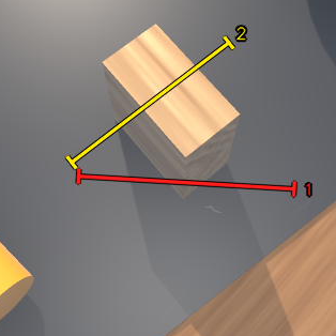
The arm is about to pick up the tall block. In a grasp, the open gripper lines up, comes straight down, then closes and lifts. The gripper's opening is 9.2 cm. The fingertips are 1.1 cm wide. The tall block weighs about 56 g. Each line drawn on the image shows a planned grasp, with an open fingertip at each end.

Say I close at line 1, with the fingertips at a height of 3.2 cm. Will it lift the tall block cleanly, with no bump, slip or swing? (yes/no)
no
